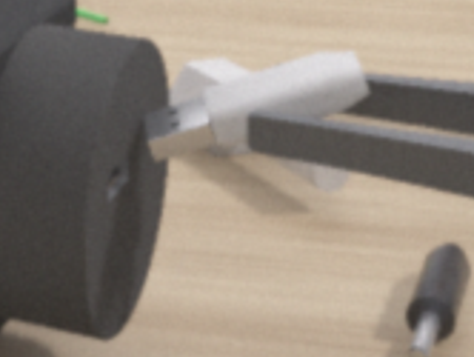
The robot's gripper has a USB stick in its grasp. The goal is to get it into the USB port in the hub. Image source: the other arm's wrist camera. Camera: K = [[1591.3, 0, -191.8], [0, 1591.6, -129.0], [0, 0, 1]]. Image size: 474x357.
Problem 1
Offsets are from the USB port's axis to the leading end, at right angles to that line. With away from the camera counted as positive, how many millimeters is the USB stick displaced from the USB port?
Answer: 7 mm

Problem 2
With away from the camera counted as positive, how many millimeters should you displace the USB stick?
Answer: -7 mm

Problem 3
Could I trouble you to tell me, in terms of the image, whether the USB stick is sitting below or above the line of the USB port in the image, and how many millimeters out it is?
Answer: Above, 8 mm

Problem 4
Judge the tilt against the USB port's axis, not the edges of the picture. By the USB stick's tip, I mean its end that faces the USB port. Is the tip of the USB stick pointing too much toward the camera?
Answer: Yes

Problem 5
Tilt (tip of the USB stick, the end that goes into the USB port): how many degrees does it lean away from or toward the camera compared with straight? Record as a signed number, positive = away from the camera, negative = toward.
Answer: -8°

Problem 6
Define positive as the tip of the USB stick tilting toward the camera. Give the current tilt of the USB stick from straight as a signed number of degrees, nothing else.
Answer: 8

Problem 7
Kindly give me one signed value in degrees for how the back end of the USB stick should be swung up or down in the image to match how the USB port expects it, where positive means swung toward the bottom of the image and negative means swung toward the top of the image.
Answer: +27°

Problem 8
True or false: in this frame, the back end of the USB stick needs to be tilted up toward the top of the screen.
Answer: False

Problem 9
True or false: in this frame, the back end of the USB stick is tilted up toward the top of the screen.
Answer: True
